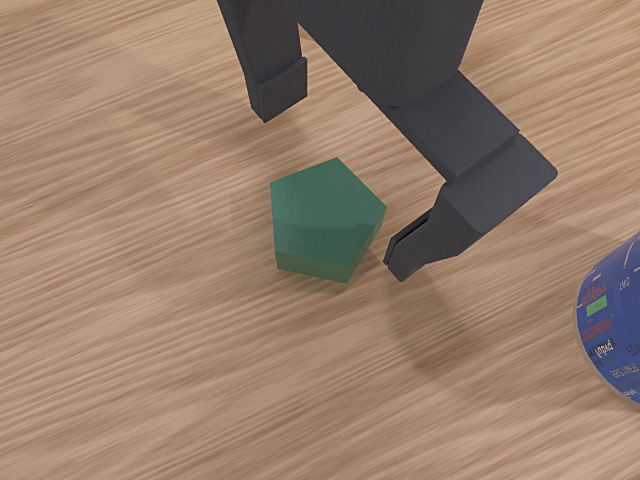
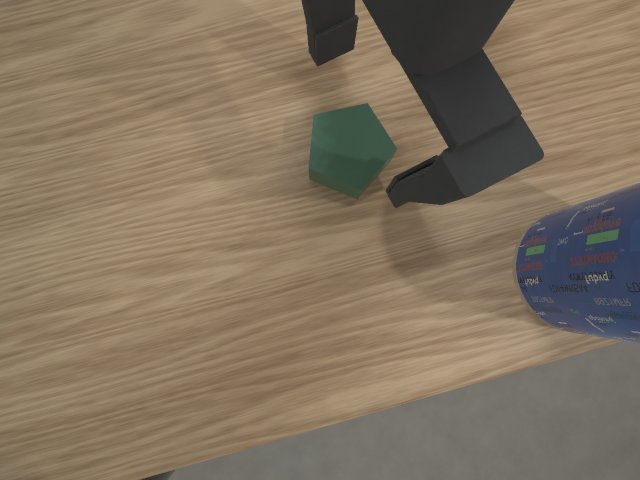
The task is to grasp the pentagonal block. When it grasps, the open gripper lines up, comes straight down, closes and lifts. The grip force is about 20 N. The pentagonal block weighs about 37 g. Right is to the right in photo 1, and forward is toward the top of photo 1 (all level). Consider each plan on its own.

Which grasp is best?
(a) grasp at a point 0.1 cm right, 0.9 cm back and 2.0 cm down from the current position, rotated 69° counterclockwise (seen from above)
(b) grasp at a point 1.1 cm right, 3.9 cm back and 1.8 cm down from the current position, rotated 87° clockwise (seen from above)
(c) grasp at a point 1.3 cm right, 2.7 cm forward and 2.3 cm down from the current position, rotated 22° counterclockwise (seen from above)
(a)

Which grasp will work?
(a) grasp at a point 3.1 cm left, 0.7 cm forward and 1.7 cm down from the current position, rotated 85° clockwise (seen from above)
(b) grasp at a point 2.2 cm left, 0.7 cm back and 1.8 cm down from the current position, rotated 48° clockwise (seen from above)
(b)

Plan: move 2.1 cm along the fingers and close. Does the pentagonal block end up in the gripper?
Yes

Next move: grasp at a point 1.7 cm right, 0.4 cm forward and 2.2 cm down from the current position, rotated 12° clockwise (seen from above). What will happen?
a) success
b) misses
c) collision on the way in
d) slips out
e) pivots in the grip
d

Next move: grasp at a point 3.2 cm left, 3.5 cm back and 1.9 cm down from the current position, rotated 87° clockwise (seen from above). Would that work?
No.

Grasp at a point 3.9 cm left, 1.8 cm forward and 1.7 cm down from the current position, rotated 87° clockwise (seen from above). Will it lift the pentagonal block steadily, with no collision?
No.
